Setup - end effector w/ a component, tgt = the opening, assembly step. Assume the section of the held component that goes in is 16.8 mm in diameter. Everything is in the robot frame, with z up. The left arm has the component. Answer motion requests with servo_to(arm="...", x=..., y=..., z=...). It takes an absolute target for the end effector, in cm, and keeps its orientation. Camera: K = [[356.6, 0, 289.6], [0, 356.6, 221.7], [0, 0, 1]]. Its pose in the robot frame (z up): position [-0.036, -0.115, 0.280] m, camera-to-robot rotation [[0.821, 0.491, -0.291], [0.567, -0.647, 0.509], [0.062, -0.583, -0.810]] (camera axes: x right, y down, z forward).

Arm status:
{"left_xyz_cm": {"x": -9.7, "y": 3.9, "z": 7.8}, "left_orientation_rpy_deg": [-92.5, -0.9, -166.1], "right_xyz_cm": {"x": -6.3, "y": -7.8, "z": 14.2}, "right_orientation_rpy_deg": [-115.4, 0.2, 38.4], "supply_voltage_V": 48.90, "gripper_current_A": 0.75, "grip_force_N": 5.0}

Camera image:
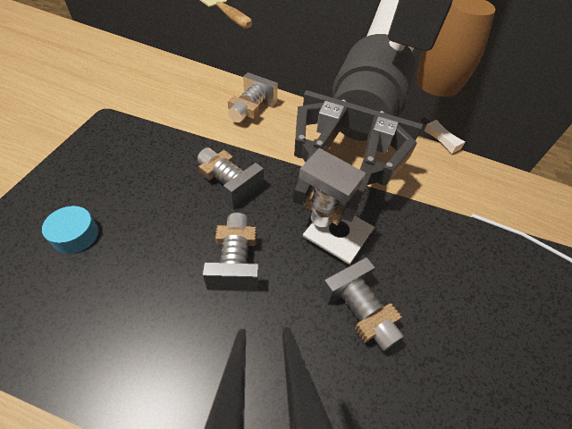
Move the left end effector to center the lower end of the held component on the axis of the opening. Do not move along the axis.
servo_to(arm="left", x=-8.2, y=4.5, z=7.8)
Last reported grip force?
5.0 N
